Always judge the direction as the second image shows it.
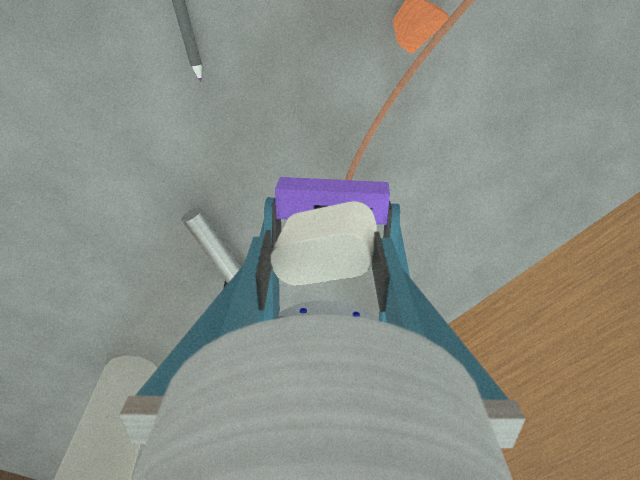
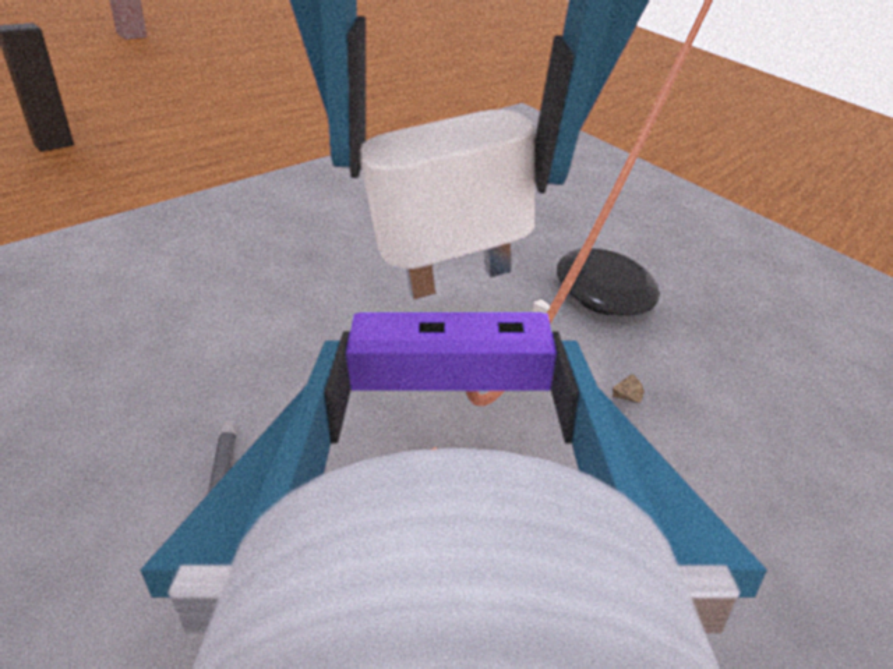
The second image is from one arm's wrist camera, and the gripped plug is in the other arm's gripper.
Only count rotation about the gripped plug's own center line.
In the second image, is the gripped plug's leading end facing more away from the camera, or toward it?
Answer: Away

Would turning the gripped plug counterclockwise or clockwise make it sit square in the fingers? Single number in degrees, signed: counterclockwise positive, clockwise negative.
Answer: -19

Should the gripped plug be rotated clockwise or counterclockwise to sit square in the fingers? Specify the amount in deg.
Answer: Clockwise, 19°
